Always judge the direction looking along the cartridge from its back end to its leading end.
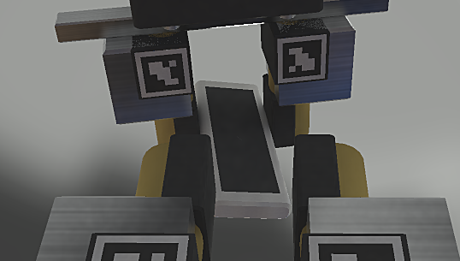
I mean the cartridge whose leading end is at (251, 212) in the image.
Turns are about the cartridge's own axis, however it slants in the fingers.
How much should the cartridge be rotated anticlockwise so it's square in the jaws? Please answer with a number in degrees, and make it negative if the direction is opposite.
-11.6
